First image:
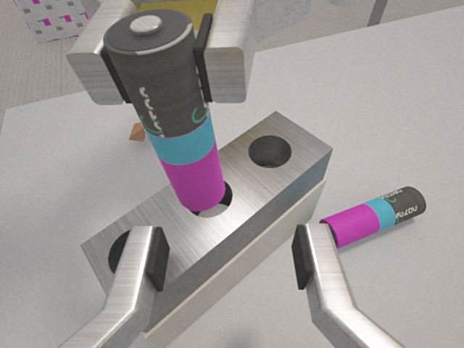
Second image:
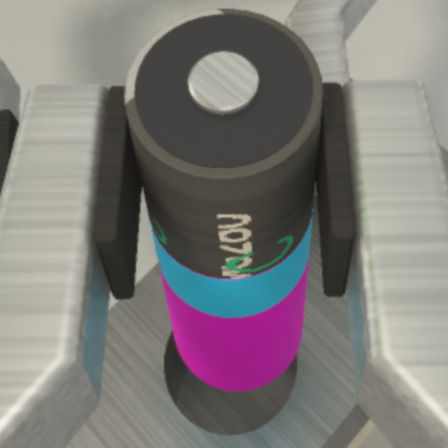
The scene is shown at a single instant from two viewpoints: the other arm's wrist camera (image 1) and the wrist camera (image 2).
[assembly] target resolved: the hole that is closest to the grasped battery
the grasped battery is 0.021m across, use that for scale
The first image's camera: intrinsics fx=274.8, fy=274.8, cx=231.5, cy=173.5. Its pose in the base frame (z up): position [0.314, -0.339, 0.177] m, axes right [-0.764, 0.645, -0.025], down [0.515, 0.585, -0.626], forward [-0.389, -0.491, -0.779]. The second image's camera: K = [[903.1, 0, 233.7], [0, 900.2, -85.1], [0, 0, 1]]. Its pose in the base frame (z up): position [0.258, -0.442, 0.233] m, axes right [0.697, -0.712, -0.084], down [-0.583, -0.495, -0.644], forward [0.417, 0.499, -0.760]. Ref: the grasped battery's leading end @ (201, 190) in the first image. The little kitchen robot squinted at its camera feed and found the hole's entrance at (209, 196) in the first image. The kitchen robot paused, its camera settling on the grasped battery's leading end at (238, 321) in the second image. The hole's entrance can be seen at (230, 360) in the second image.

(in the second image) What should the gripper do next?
Move the grasped battery 1.8 mm to the left and 2.8 mm nearer to the camera. Then slide it straight in.
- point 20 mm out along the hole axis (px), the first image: (201, 171)
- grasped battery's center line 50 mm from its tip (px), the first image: (170, 98)
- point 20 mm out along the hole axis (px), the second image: (225, 317)
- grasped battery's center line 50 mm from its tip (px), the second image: (229, 175)
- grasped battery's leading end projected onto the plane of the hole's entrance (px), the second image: (239, 342)
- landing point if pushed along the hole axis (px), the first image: (204, 201)
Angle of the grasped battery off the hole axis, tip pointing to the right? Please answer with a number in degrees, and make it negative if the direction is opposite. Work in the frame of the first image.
0
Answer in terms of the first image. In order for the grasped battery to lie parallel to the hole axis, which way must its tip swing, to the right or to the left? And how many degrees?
0°
